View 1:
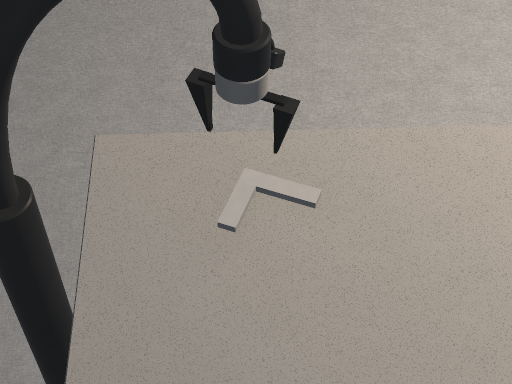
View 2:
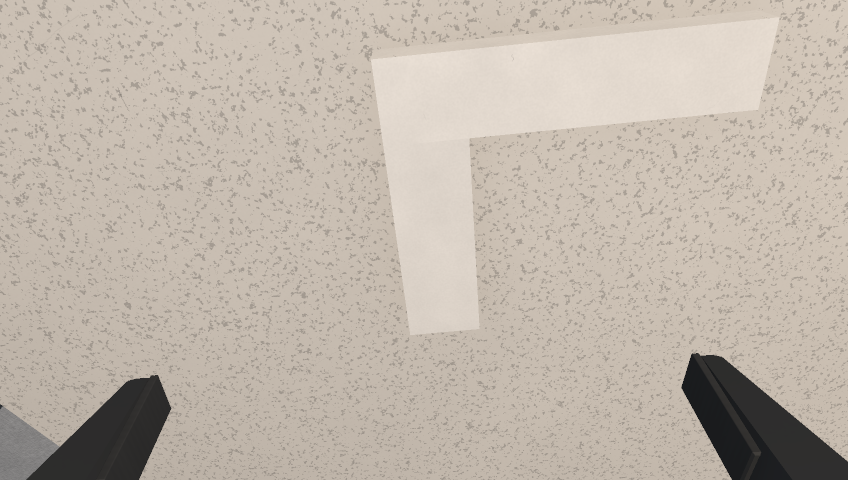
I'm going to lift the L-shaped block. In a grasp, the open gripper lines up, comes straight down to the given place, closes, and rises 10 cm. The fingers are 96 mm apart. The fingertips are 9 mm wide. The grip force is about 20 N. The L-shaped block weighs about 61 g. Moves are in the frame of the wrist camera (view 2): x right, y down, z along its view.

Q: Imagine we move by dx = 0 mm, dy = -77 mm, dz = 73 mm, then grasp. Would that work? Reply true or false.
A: false

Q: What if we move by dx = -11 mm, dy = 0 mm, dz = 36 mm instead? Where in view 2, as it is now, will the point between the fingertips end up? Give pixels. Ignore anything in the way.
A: [381, 344]

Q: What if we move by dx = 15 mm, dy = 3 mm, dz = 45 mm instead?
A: [480, 350]

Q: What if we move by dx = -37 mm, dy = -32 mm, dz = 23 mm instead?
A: [260, 214]
